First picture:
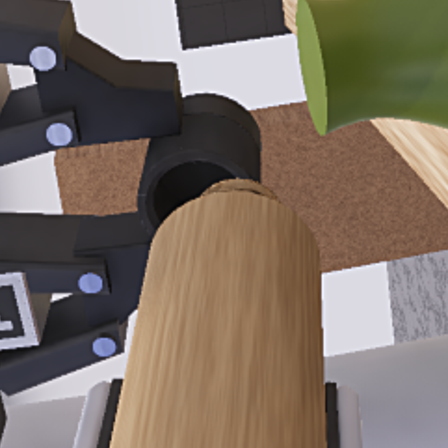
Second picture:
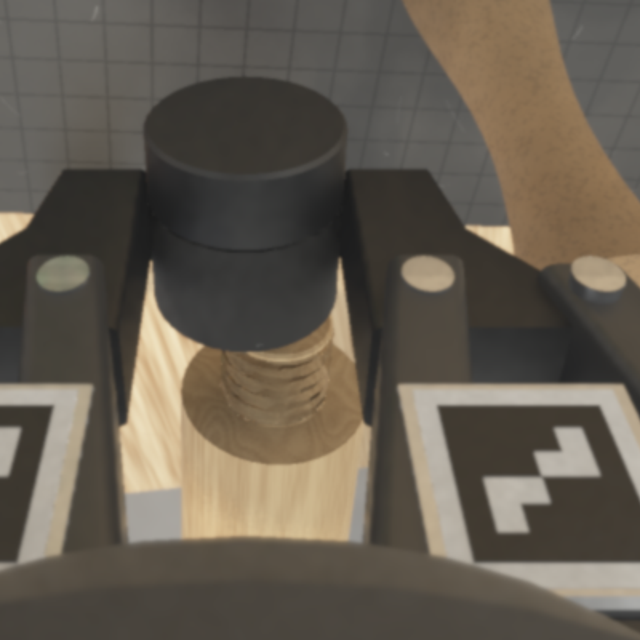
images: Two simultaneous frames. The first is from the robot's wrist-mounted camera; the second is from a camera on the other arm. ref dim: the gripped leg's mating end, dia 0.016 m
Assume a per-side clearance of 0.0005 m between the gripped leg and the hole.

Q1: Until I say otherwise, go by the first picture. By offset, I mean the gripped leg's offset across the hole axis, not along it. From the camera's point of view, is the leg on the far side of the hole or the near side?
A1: The near side
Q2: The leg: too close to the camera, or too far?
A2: Too close
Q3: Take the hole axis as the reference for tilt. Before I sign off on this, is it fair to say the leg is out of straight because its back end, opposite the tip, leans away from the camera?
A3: Yes
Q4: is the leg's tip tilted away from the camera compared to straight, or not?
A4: no
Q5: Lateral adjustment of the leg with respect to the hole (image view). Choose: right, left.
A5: Left
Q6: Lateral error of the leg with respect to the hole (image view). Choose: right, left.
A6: Right
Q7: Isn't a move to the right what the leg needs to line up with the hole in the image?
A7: No
